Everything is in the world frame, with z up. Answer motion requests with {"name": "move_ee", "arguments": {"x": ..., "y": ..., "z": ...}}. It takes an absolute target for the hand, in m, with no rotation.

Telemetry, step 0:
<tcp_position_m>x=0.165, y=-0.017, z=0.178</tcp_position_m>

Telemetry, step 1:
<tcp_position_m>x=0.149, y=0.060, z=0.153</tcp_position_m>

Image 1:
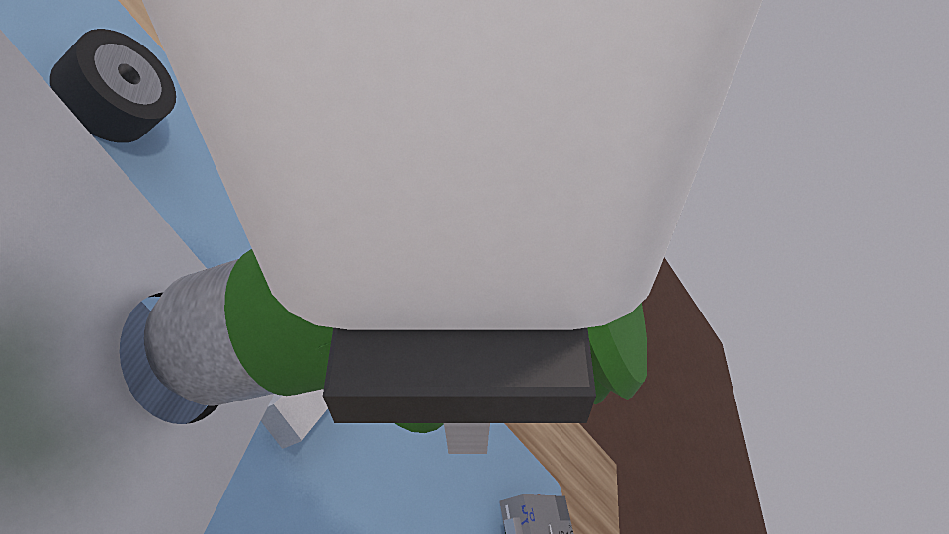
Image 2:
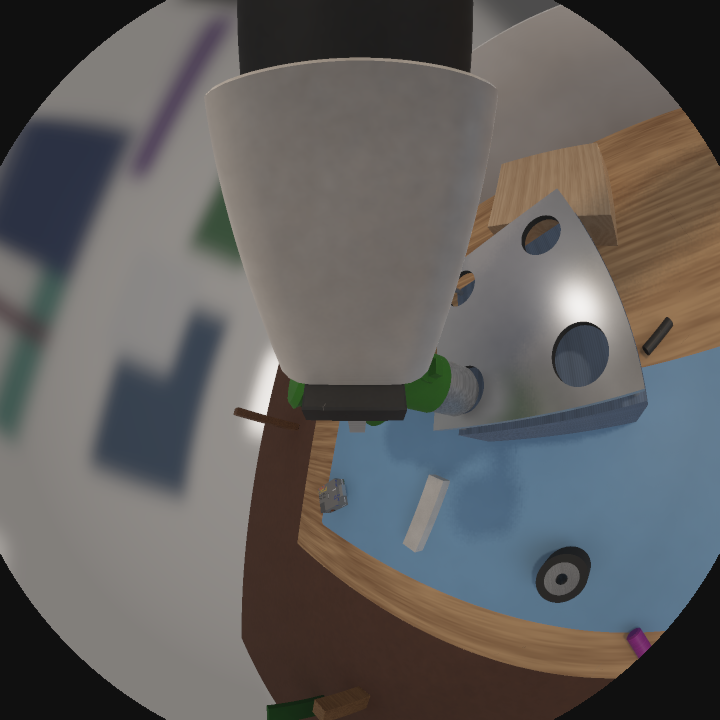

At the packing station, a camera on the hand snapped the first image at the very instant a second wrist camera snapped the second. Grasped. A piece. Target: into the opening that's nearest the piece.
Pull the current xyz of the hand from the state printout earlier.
x=0.149, y=0.060, z=0.153

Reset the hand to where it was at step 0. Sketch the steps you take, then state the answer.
Now at x=0.149, y=0.060, z=0.153
Move by x=0.016, y=-0.077, z=0.025
x: 0.149 + 0.016 = 0.165
y: 0.060 - 0.077 = -0.017
z: 0.153 + 0.025 = 0.178
=> {"name": "move_ee", "arguments": {"x": 0.165, "y": -0.017, "z": 0.178}}

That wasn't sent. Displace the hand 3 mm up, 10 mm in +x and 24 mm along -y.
{"name": "move_ee", "arguments": {"x": 0.159, "y": 0.036, "z": 0.156}}
